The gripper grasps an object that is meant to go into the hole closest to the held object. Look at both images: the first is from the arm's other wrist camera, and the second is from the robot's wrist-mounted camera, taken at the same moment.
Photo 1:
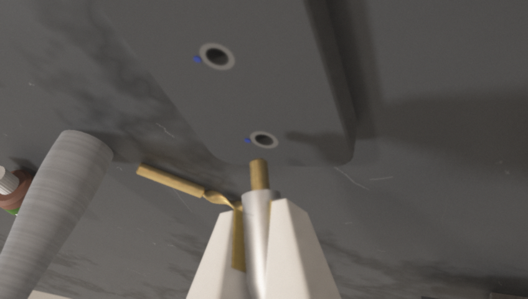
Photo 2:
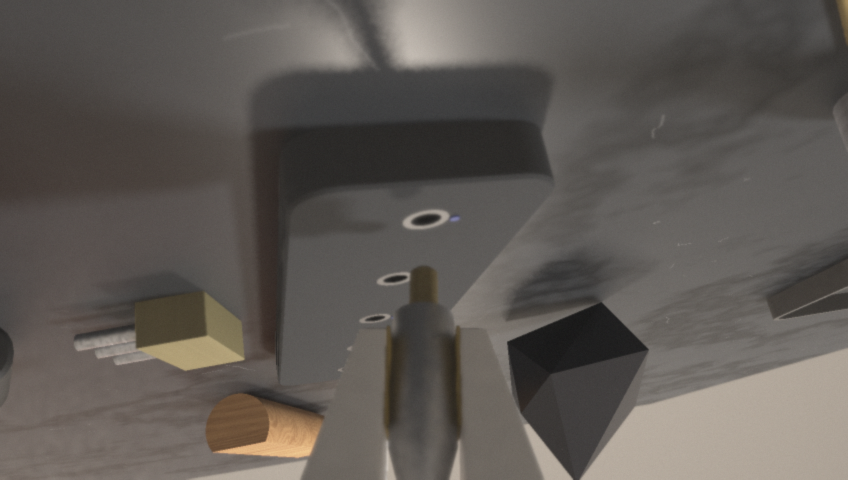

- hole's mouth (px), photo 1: (264, 139)
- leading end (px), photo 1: (258, 160)
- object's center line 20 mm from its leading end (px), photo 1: (263, 225)
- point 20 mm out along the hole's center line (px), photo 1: (248, 194)
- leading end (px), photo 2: (423, 271)
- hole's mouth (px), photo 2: (426, 219)
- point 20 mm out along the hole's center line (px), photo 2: (444, 316)
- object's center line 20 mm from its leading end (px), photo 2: (423, 361)
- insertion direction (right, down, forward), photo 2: [-0.17, -0.92, 0.35]
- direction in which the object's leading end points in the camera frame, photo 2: [0.00, -0.78, 0.63]
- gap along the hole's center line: 10 mm
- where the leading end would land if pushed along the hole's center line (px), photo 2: (415, 226)
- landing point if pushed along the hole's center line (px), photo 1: (265, 134)
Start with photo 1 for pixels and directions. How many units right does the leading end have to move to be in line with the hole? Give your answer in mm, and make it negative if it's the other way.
0
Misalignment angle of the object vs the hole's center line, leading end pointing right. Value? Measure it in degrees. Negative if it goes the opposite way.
-19
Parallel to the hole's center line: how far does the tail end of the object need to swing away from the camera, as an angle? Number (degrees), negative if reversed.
-8
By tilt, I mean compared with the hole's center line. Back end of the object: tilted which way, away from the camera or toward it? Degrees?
Away from the camera, 8°
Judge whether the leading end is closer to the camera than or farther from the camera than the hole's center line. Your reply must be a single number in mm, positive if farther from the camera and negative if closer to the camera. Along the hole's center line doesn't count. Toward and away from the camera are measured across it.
-3
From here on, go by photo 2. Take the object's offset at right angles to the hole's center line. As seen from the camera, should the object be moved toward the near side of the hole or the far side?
near
